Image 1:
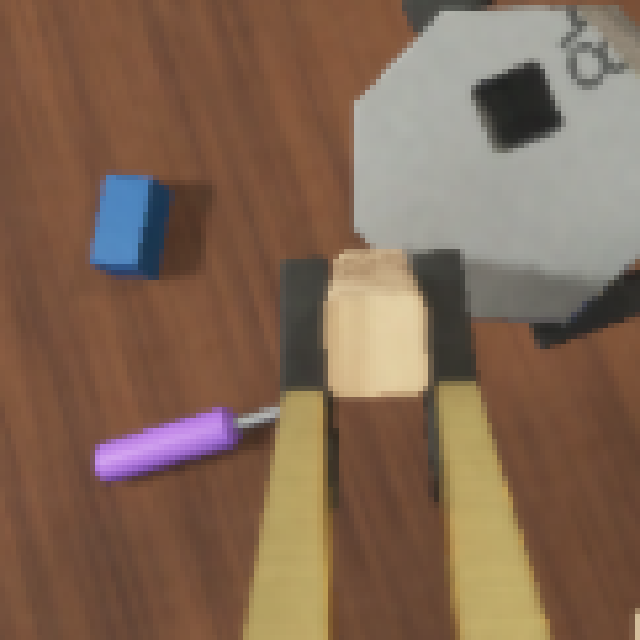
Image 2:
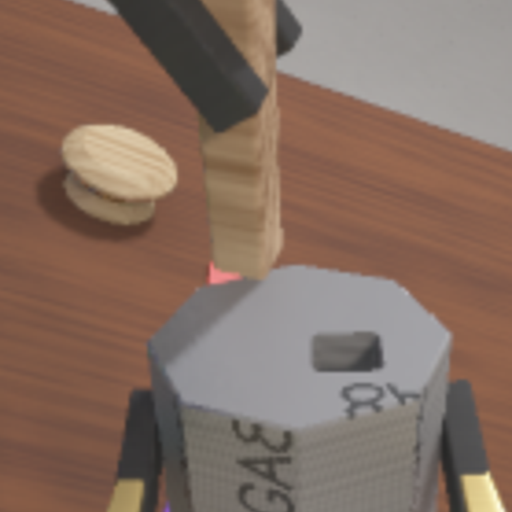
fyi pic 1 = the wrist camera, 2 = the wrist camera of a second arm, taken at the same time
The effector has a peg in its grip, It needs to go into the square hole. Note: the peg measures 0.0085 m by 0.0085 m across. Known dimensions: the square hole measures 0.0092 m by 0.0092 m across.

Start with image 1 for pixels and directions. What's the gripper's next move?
Tilt the peg's back end 14° left and 6° down in the image, pivoting on its tip. Twist it 19° counterclockwise, as seen from its back end. Move the peg 17.0 mm right and 22.3 mm up in the image. Then push it straight in.
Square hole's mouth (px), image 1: (516, 108)
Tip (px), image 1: (372, 283)
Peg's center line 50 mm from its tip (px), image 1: (375, 334)
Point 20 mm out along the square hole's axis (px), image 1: (489, 122)
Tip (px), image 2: (247, 255)
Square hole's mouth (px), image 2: (346, 351)
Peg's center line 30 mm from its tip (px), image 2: (235, 80)
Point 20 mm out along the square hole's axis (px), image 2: (348, 209)
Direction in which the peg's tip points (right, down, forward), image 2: [0.07, 0.60, 0.79]
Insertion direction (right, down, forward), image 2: [0.07, 0.79, 0.60]
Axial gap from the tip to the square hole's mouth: 1.5 mm
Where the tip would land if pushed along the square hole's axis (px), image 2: (248, 264)
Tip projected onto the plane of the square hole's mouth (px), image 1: (375, 281)
